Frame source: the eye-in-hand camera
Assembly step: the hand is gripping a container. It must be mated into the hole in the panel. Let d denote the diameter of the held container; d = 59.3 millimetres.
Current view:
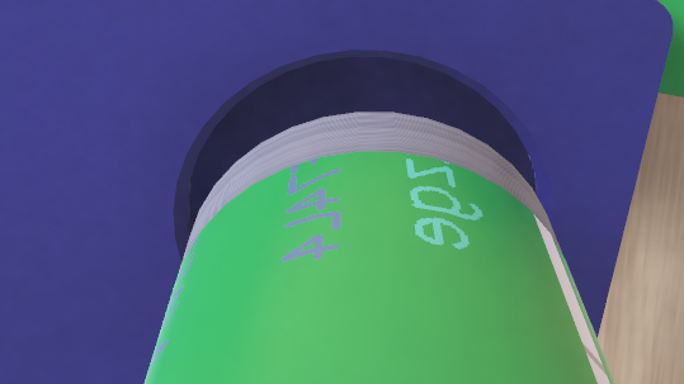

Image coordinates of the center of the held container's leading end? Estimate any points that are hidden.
[370, 271]
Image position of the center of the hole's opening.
[363, 226]
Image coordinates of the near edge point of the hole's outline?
[357, 61]
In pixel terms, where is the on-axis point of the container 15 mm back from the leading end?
[373, 333]
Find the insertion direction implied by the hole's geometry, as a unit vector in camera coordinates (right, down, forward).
[0.00, -0.35, 0.94]
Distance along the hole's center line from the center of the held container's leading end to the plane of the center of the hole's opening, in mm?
14.6 mm
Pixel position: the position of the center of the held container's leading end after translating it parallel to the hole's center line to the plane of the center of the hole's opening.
[368, 222]
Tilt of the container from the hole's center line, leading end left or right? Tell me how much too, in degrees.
0°
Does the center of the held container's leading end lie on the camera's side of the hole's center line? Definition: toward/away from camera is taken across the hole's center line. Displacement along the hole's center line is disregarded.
Yes
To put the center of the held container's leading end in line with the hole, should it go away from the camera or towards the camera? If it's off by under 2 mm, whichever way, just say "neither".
neither
